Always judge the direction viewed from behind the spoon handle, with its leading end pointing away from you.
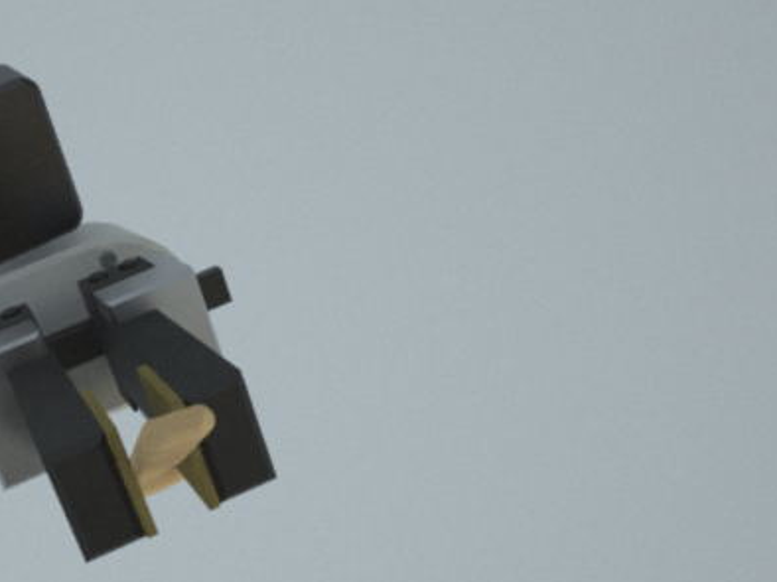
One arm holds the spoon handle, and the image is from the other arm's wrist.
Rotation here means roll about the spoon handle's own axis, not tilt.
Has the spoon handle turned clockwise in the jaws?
No
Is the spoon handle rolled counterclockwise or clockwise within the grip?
Counterclockwise
